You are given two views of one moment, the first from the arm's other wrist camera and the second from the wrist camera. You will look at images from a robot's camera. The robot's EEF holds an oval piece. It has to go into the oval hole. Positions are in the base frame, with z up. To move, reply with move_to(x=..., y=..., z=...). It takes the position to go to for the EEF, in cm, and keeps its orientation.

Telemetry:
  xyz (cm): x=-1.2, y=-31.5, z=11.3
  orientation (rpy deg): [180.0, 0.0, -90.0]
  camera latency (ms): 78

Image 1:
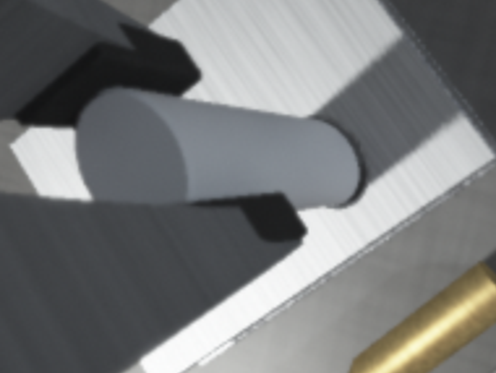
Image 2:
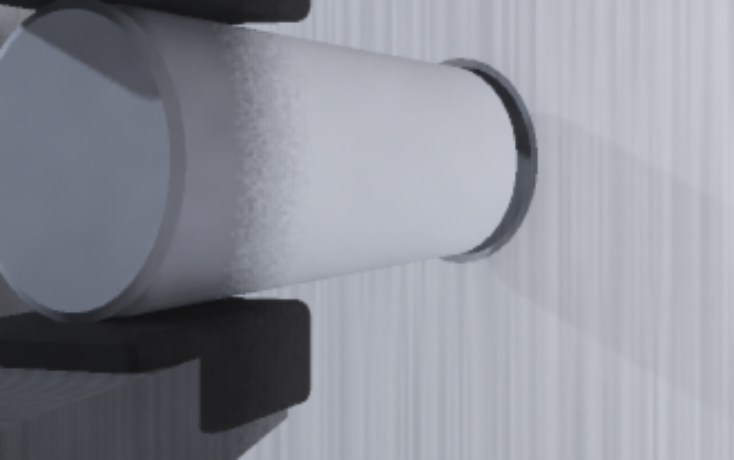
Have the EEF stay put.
move_to(x=-1.2, y=-31.5, z=11.3)
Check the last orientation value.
[180.0, 0.0, -90.0]
